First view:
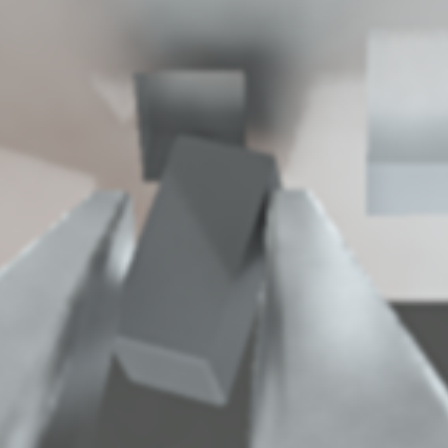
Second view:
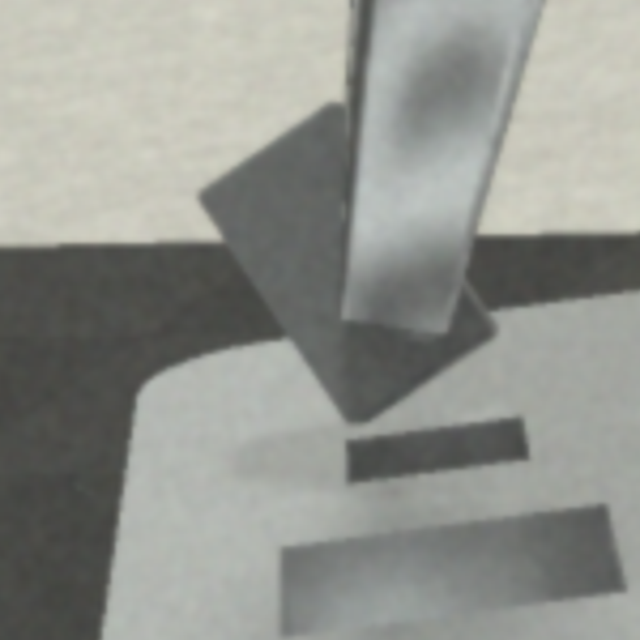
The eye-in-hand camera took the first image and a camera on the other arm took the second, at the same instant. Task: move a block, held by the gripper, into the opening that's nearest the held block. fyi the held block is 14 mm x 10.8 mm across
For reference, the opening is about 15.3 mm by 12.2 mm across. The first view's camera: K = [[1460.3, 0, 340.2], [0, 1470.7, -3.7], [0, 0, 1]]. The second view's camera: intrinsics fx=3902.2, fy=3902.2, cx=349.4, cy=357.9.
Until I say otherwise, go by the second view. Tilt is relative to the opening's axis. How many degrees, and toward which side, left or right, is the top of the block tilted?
25.9 degrees, left
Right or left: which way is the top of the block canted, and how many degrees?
Left, 25.9 degrees
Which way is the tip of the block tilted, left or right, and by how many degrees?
Right, 25.9 degrees
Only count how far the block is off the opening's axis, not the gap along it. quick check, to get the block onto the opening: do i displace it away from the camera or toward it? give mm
away from the camera, 5.4 mm
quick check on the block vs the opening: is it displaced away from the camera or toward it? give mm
toward the camera, 5.4 mm
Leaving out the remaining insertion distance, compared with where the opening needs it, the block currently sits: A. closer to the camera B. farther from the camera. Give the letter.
A
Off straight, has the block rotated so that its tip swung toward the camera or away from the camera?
Toward the camera
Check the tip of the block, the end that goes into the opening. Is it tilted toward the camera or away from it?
Toward the camera
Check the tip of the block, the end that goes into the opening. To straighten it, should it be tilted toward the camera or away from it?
Away from it
